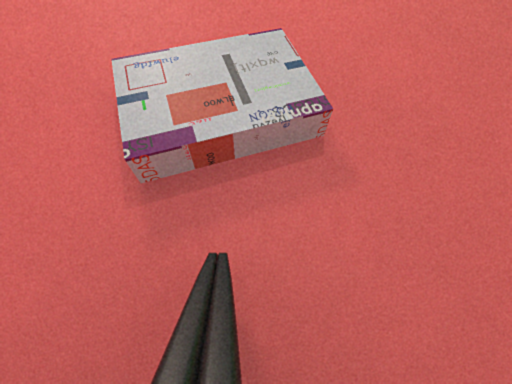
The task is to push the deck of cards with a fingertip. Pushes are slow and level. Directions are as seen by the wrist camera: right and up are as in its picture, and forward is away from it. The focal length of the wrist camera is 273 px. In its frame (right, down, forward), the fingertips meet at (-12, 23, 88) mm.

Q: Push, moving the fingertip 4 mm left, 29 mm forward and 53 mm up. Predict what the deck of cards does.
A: It slides along with almost no turn.
